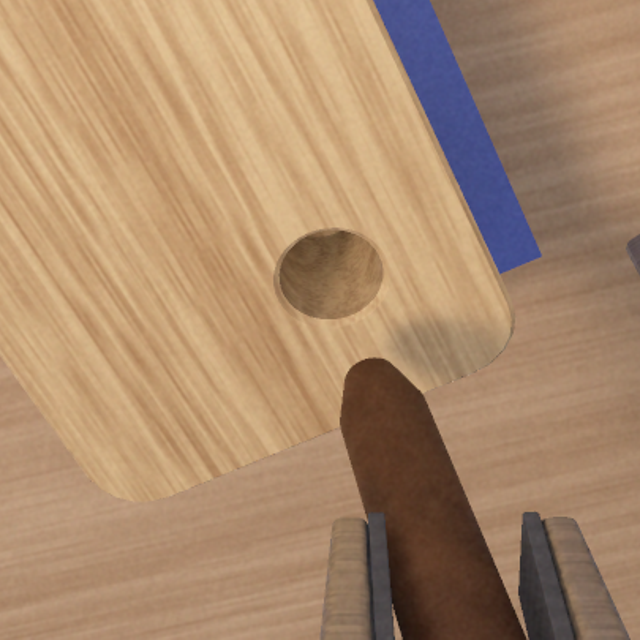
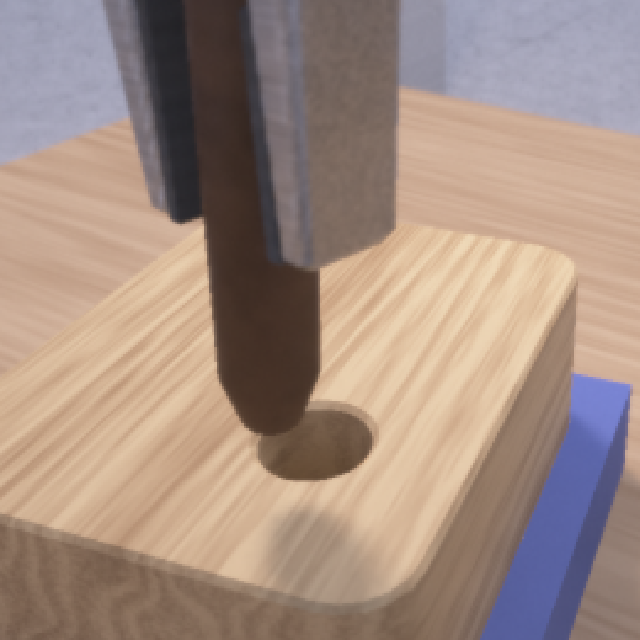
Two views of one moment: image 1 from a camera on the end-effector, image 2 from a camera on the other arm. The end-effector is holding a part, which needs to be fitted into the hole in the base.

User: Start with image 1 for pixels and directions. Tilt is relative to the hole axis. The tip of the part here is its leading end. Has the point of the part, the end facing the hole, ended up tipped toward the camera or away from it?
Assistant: Toward the camera

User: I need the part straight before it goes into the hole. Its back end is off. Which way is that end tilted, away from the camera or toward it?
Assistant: Away from the camera.

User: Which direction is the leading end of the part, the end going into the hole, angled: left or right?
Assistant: left

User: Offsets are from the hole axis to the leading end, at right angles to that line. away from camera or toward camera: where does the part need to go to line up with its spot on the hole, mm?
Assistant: toward camera, 9 mm

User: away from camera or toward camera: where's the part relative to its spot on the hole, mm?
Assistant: away from camera, 9 mm

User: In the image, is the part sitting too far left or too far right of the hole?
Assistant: Right

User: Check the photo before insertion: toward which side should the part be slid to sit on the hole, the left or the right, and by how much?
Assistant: The left, 3 mm
